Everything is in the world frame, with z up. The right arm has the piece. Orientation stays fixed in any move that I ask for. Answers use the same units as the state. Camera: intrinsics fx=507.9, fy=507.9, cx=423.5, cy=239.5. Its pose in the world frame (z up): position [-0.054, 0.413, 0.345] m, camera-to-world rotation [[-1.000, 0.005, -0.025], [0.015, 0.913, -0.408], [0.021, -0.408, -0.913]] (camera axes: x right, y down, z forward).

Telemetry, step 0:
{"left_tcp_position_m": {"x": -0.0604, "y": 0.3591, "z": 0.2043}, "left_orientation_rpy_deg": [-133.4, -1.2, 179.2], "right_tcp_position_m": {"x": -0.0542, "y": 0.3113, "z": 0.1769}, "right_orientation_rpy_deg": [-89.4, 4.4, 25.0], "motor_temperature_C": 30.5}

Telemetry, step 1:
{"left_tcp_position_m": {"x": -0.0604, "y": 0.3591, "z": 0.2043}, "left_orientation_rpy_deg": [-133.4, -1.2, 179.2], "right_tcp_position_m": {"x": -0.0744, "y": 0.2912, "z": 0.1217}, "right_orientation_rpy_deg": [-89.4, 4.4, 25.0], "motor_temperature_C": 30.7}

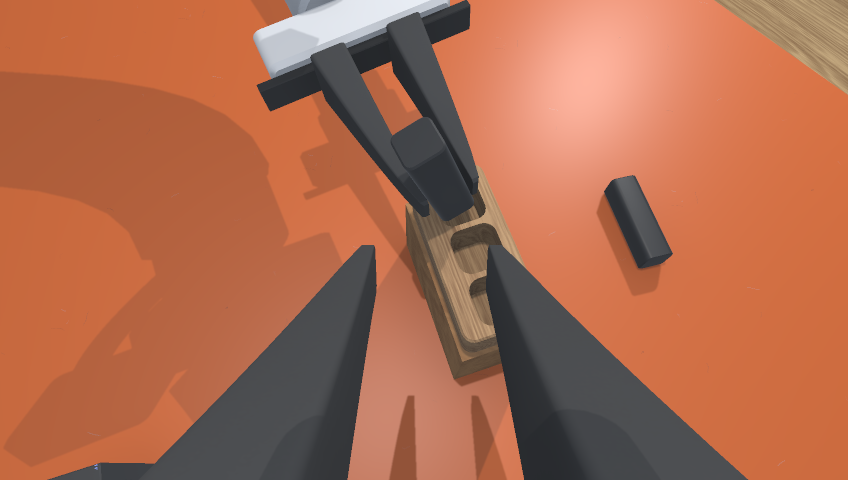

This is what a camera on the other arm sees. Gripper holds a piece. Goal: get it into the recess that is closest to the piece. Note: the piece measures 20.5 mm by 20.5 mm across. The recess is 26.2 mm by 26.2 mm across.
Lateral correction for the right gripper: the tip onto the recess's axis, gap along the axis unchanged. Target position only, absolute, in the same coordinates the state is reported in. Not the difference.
{"x": -0.0785, "y": 0.2885, "z": 0.1221}
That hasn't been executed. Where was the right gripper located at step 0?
{"x": -0.0542, "y": 0.3113, "z": 0.1769}
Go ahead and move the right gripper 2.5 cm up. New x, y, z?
{"x": -0.0744, "y": 0.2912, "z": 0.1467}
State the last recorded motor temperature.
30.7 C
